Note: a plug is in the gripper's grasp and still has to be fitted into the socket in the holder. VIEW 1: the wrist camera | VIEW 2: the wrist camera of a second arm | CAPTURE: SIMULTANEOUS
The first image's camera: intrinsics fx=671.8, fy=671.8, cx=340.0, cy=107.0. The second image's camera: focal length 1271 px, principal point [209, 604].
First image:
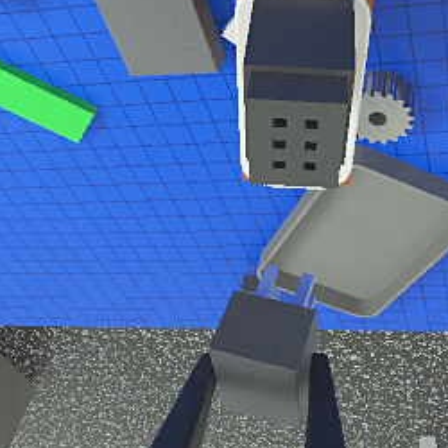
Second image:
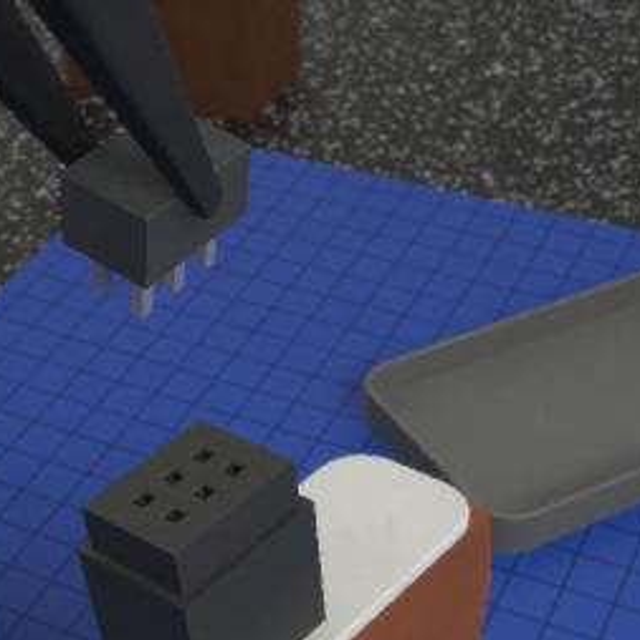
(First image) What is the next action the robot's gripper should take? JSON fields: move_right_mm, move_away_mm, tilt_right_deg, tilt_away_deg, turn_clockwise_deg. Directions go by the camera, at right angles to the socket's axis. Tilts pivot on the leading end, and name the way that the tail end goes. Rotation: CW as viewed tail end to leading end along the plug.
{"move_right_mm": -1.4, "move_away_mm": -2.1, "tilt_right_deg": 15, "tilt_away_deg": 0, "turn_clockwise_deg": 4}

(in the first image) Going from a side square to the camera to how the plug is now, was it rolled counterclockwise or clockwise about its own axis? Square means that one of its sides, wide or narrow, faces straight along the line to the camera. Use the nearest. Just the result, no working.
counterclockwise
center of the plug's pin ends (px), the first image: [292, 294]
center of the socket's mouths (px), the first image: [295, 146]
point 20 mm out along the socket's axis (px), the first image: [291, 208]
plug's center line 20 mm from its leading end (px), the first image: [261, 380]
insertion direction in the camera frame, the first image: [0.00, -0.69, 0.72]
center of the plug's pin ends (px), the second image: [154, 275]
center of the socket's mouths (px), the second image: [188, 483]
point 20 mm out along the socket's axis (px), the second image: [171, 393]
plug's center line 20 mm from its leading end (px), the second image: [156, 171]
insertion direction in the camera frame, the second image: [0.13, 0.72, 0.68]
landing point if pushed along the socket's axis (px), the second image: [190, 475]
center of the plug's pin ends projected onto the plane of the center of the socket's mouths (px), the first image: [300, 152]
